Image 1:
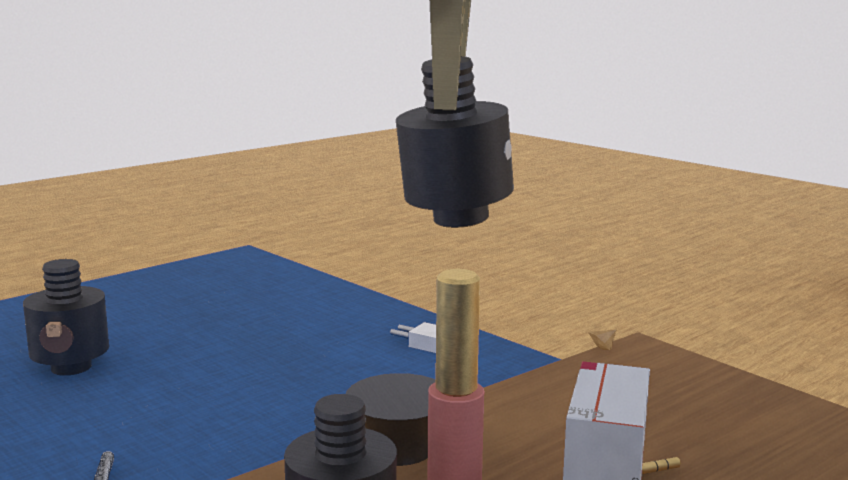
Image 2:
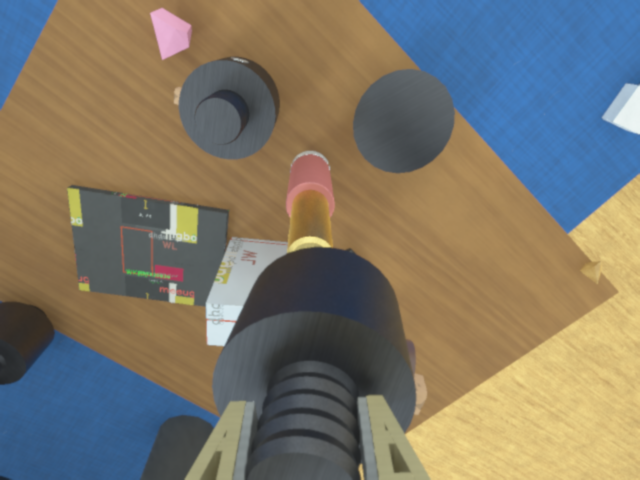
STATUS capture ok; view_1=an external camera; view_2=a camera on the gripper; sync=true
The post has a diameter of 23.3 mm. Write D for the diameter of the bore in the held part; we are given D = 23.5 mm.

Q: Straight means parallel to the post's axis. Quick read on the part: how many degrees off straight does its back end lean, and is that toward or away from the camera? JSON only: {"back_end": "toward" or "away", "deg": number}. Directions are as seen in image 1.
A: {"back_end": "toward", "deg": 5}
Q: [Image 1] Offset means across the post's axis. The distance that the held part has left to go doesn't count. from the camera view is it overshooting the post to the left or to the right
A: to the right
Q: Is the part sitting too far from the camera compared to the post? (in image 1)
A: Yes
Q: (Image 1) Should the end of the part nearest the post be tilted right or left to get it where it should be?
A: left
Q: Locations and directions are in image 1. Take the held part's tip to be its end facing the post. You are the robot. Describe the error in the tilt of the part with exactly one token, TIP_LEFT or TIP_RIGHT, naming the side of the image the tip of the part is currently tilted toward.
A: TIP_RIGHT
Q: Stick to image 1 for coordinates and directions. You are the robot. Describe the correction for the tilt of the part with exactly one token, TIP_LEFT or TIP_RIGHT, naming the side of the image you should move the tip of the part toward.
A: TIP_LEFT
